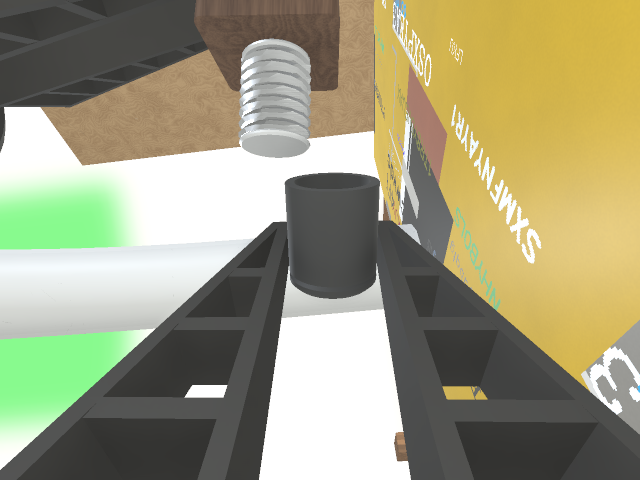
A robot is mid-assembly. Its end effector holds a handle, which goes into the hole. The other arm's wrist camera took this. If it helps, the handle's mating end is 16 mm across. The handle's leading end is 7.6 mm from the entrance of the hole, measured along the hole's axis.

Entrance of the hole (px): (332, 180)
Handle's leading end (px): (274, 147)
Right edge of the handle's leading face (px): (307, 147)
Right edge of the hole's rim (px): (369, 179)
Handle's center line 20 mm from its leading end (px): (276, 61)
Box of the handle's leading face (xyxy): [241, 134, 307, 157]
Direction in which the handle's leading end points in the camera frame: [-0.01, 1.00, -0.09]
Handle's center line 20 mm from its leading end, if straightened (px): (268, 45)
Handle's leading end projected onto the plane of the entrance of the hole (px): (276, 181)

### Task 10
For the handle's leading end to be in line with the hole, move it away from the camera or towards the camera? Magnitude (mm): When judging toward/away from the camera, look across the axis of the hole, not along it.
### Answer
1 mm towards

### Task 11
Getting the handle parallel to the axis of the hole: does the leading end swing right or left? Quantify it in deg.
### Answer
3° right

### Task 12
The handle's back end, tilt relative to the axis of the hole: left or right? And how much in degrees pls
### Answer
3° right

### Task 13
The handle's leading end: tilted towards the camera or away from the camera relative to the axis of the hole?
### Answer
Towards

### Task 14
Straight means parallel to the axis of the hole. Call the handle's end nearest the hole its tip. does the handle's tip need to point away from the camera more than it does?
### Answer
yes

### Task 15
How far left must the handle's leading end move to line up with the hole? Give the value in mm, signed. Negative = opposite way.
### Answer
-13
